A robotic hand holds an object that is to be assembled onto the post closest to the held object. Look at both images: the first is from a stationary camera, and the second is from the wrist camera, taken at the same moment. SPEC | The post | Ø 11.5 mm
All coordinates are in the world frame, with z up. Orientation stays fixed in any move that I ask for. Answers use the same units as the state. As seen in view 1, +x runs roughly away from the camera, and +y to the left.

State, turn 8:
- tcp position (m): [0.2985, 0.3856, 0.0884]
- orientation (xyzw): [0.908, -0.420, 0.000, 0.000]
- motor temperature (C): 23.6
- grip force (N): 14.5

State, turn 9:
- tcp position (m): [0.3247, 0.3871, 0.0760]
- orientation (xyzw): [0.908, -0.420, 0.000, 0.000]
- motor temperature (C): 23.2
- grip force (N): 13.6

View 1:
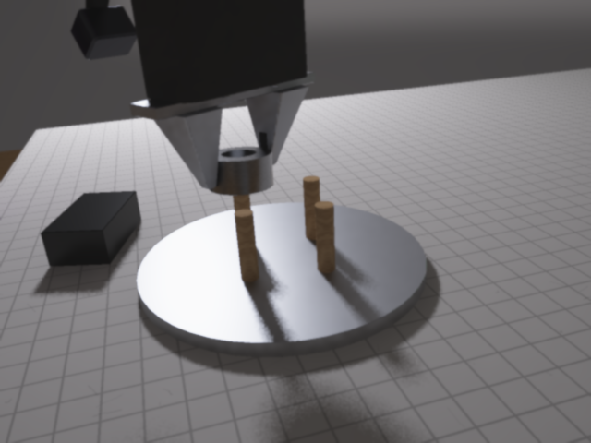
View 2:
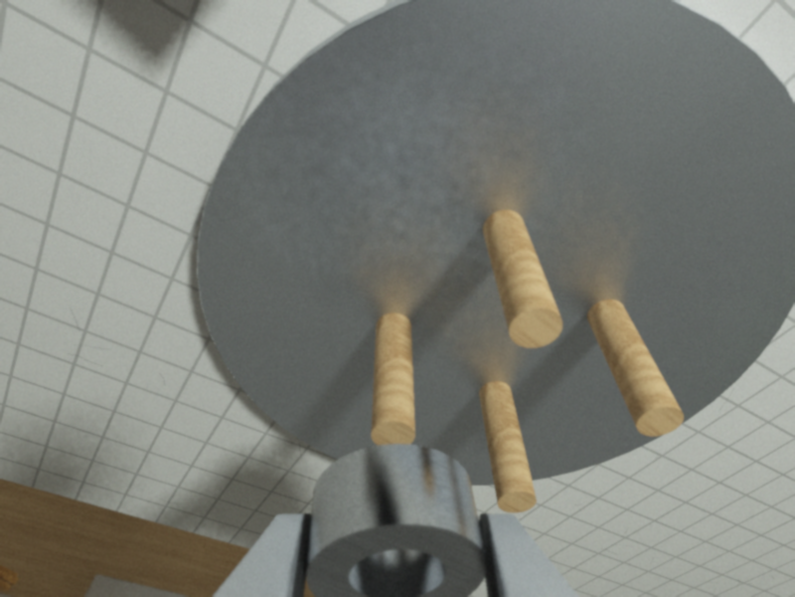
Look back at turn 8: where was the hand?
[0.2985, 0.3856, 0.0884]

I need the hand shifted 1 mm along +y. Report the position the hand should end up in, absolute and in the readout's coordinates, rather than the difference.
[0.3247, 0.3881, 0.0760]
